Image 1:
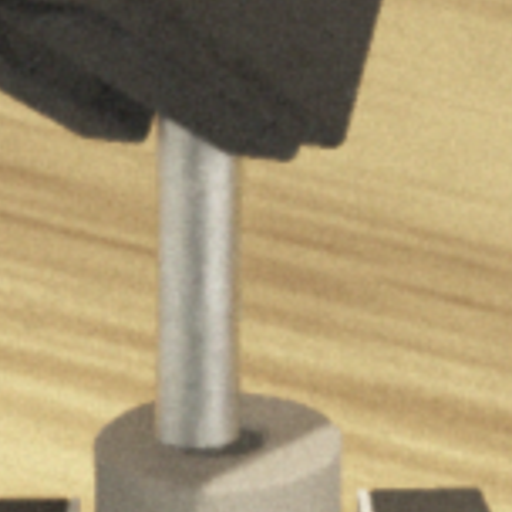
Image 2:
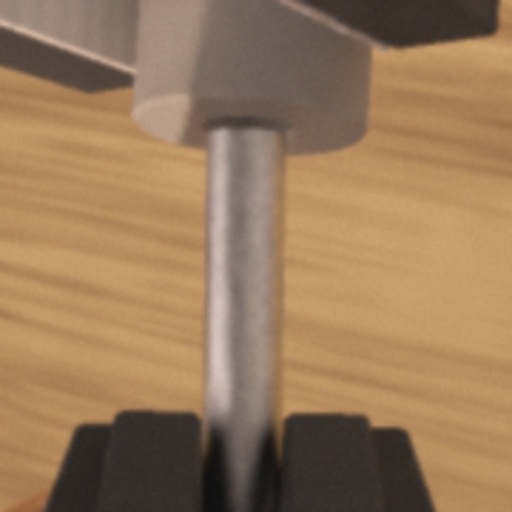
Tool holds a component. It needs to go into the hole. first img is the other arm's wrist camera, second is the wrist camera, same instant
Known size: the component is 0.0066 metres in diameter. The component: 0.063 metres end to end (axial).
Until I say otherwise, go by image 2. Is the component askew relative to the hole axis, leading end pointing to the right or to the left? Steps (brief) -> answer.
Leading end at [246, 128]
30 mm back along its center line: [241, 491]
If it were straight, that would be at [223, 493]
The difference has a component of 18.1 px to the right
At about 12.15 px/mm, that's 18.1 / 12.15 = 1.5 mm
Its rear end leans asin(1.5 / 30) = 3° that way, so its leading end points to the left
=> Left

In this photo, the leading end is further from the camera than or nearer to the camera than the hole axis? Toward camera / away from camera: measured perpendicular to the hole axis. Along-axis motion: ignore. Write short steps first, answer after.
Image 2: leading end at [246, 128], hole at [249, 129]
Image 1: leading end at [197, 441], hole at [218, 436]
Let g be the gap along the axis, d the offset away from image 2's camera, and s the offset to the right in image 2
s ≈ -0.3 mm
In image 2 it looks -0.1 mm out along the axis: 0.97 g + 0.24 d = -0.1
In image 1 it looks -1.6 mm across the axis (right is positive): 0.61 d - 0.79 s = -1.6
Solving: g = 0.6 mm, d = -3.0 mm
=> Nearer

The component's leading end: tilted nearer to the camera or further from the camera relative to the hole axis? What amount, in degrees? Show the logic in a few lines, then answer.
If it were straight, the component would be seen about 76° from end-on
It's seen about 82° from end-on
Its rear end leans 82 - 76 = 6° further from the camera, so its leading end points nearer to the camera
=> Nearer, 6 deg

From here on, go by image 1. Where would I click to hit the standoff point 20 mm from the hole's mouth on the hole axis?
[214, 194]

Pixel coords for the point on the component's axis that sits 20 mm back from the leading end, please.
[200, 188]

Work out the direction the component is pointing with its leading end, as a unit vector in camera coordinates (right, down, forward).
[-0.02, 0.99, 0.15]

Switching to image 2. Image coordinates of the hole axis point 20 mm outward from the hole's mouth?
[234, 365]

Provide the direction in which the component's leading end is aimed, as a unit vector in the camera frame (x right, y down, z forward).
[0.02, -1.00, -0.05]

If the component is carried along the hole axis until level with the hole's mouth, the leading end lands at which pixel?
[247, 120]

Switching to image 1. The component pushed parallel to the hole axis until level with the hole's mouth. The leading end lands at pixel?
[197, 449]
